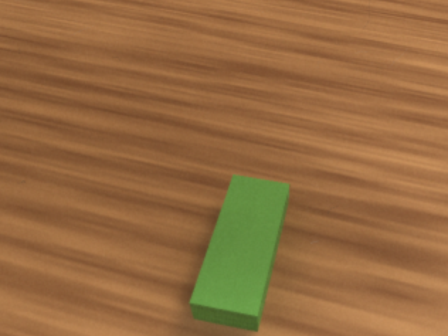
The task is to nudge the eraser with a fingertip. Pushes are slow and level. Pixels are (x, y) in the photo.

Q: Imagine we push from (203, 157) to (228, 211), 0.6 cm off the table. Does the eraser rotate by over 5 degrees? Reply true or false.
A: true
